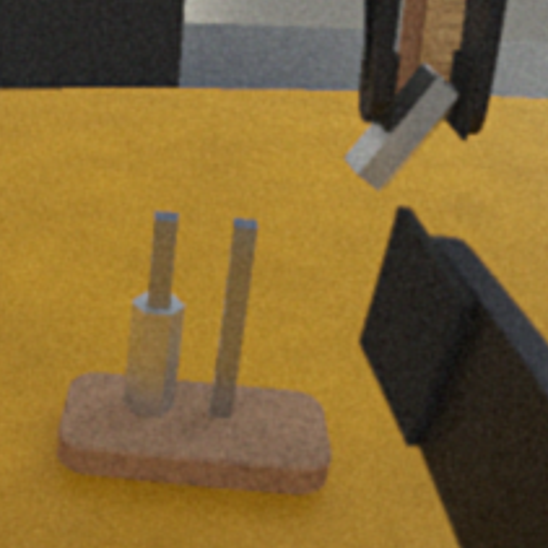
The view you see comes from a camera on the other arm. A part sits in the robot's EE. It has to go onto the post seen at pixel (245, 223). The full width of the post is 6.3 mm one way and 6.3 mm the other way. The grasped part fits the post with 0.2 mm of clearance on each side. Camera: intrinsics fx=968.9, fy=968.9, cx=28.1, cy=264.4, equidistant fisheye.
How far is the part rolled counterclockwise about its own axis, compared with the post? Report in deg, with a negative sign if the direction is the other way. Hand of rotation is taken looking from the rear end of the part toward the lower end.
0

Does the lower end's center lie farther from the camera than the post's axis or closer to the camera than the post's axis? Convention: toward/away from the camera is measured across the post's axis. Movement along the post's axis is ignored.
farther

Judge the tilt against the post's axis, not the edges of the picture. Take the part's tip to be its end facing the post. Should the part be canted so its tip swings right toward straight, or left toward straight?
Right

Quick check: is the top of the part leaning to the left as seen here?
No.

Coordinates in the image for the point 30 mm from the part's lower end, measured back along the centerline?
[435, 88]

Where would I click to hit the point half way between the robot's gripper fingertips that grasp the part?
[417, 126]

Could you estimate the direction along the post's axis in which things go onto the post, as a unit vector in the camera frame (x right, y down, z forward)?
[-0.03, 0.91, 0.42]

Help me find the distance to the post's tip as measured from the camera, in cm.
25.7 cm

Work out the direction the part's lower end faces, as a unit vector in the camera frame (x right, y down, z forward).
[-0.52, 0.71, 0.47]

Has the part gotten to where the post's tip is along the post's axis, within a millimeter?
no

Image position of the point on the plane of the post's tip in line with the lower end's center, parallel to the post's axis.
[356, 225]

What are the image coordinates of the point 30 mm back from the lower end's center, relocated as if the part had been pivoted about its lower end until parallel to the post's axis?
[379, 64]
